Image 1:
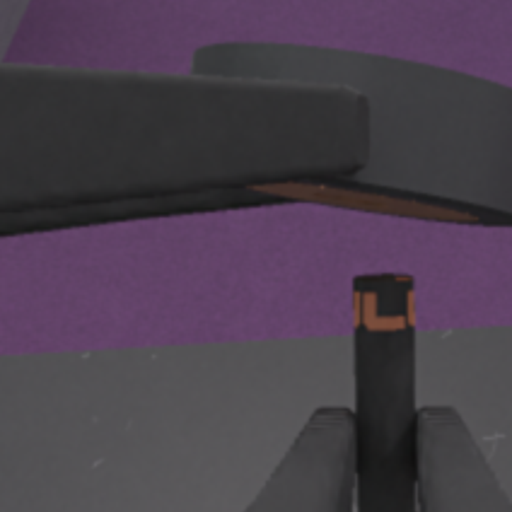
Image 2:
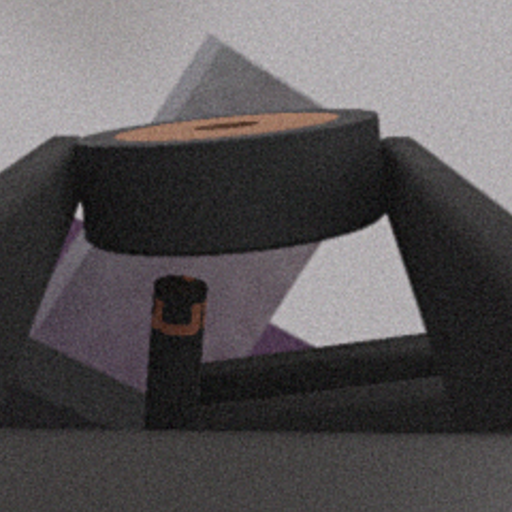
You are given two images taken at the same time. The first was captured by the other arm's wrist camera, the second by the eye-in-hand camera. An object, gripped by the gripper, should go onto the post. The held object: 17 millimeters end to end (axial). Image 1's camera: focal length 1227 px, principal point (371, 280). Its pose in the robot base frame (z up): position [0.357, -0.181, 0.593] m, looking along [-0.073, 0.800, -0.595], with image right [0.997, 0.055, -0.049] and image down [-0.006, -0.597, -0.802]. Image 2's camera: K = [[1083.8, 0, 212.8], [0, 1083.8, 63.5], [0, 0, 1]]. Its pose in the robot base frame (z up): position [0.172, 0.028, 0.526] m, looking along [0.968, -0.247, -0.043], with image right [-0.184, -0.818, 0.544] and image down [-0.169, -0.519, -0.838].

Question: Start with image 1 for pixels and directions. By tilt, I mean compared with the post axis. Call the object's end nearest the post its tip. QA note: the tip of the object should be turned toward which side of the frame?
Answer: Right

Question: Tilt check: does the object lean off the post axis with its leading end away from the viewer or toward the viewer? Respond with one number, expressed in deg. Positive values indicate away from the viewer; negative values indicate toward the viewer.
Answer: -8

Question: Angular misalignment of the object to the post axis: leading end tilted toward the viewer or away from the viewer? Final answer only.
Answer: toward

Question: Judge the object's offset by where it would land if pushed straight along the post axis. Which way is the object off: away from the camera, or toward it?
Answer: toward
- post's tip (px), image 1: (383, 277)
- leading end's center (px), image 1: (350, 200)
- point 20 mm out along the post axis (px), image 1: (381, 143)
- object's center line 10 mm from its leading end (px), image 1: (361, 131)
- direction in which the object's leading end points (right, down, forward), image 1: [-0.15, 0.99, 0.00]
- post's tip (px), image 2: (180, 284)
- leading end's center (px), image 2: (235, 224)
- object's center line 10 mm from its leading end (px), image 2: (230, 164)
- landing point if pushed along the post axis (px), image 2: (229, 294)
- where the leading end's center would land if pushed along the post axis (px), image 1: (351, 284)

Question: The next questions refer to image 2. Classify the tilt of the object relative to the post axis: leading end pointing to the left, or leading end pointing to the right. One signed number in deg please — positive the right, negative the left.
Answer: 10

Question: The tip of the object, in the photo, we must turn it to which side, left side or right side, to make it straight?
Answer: left
